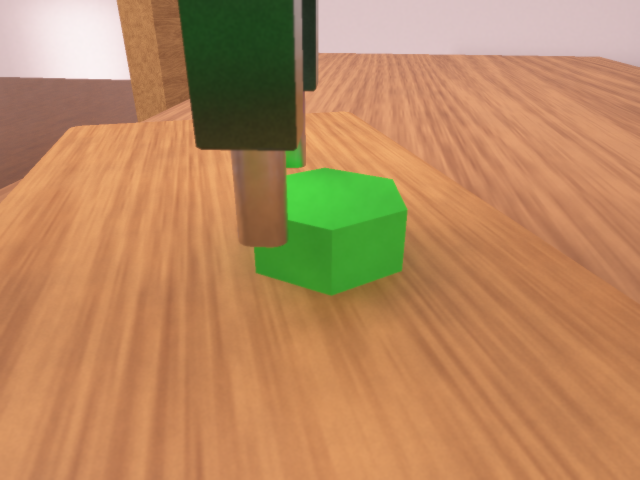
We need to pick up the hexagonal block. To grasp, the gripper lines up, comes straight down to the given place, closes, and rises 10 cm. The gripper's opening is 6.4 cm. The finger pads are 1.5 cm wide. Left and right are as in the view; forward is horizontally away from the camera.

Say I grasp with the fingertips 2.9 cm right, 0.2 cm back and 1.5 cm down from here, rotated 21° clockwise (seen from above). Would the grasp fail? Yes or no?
No
